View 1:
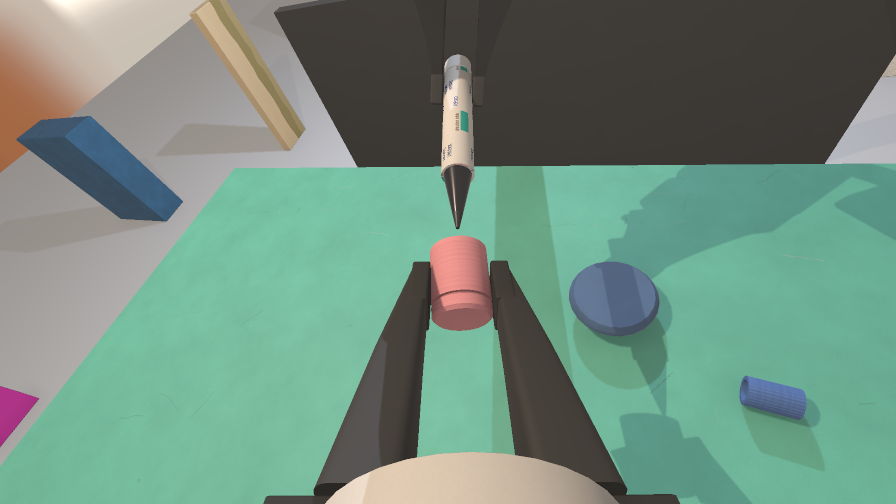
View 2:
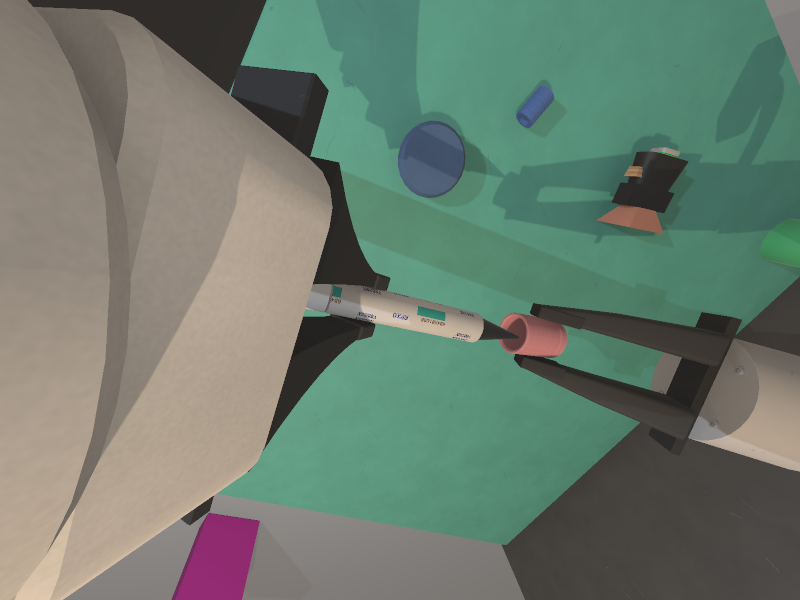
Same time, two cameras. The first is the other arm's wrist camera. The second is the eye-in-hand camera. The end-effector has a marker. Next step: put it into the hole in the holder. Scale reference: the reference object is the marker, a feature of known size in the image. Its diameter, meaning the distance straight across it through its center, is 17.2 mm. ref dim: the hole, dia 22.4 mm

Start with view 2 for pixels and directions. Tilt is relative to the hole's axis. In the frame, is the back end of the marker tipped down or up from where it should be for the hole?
up
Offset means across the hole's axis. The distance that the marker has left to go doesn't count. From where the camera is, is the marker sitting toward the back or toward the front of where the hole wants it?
front
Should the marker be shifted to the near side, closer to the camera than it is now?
No
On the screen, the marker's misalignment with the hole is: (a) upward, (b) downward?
(b) downward
